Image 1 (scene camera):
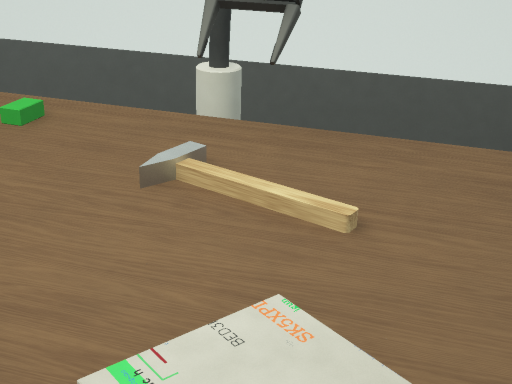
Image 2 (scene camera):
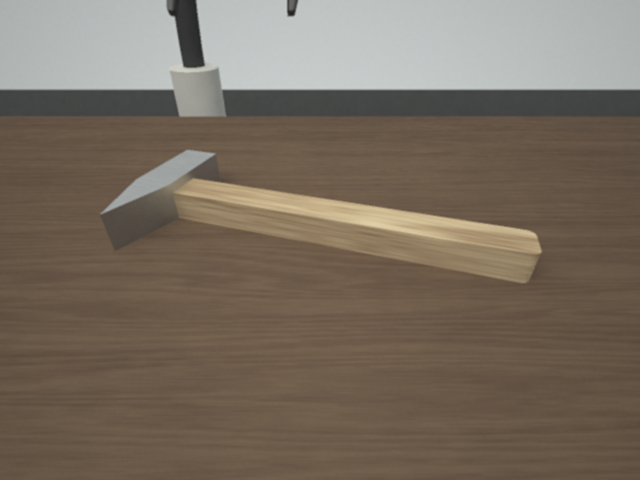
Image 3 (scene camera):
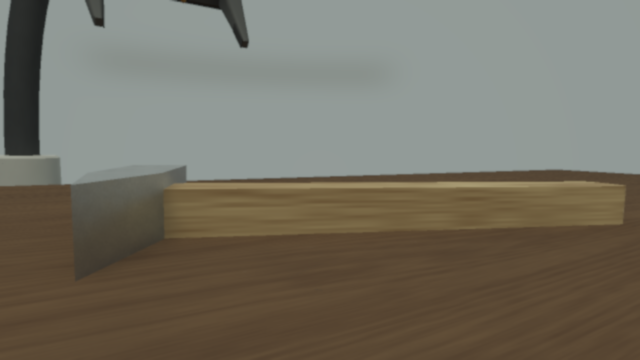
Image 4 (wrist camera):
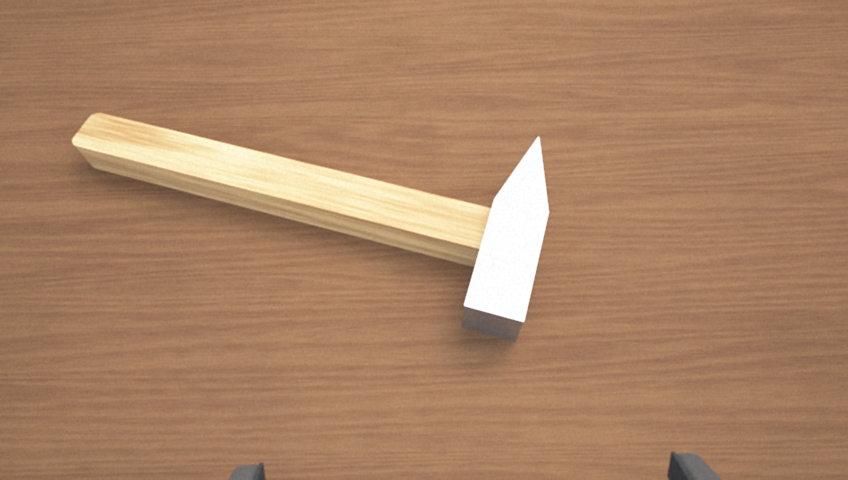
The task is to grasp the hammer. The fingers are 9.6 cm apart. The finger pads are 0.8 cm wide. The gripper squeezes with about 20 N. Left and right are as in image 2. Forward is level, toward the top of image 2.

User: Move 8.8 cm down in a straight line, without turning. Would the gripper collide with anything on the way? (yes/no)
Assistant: no
